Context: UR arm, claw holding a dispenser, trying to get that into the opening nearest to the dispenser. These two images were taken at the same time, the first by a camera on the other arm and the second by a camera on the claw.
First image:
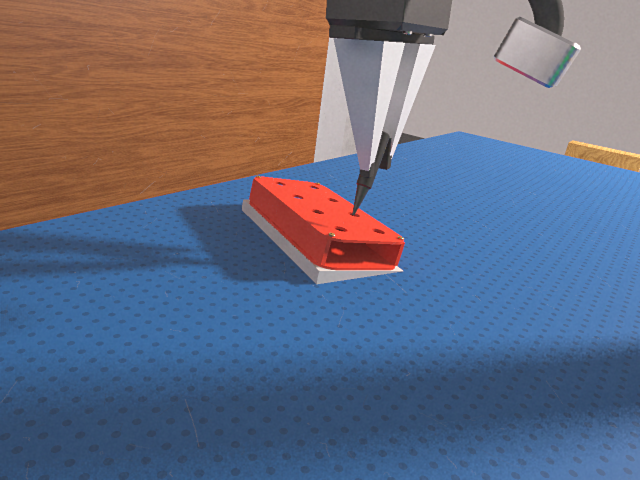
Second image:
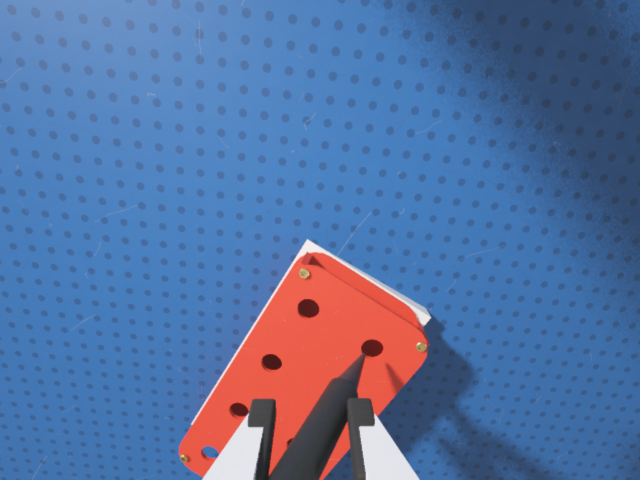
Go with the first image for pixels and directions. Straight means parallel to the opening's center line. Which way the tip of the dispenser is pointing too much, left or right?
It points too much to the left.
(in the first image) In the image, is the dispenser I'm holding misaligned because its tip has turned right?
No
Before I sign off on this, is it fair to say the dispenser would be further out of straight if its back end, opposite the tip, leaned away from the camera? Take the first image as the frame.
Yes
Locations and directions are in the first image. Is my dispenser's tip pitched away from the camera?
No.
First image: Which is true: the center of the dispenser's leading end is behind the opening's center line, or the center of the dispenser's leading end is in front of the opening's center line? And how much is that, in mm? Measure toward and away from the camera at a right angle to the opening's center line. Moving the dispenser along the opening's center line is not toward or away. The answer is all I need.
2.1 mm behind
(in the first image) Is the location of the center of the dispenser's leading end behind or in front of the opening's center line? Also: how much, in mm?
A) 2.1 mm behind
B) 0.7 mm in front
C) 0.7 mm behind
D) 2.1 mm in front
A
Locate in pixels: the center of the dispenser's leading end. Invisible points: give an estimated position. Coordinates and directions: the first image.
[353, 215]
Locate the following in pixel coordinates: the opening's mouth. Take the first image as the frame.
[340, 228]
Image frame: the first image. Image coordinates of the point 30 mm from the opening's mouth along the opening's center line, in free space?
[352, 185]
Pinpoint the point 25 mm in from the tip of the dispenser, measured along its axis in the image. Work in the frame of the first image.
[366, 179]
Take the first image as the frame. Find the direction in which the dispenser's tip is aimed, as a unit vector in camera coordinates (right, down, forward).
[-0.34, 0.94, -0.02]
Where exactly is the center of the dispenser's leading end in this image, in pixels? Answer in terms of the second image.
[363, 354]
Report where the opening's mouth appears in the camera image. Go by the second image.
[372, 349]
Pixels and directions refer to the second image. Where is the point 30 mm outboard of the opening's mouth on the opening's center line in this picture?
[377, 403]
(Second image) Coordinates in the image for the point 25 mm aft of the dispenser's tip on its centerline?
[337, 401]
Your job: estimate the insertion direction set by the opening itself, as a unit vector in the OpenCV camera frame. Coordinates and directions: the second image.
[0.12, -0.23, 0.97]
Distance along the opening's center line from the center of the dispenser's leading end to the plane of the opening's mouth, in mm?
10.8 mm
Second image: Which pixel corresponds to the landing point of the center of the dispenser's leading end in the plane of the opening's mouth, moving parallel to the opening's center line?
[363, 339]
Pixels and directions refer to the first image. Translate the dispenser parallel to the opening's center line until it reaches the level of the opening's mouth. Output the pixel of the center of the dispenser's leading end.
[348, 230]
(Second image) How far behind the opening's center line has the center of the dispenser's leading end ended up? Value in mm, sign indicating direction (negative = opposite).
-4.7
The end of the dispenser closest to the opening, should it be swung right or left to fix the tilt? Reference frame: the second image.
It should be swung left.
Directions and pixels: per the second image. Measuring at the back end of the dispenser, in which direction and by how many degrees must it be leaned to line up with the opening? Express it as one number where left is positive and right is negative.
-21°
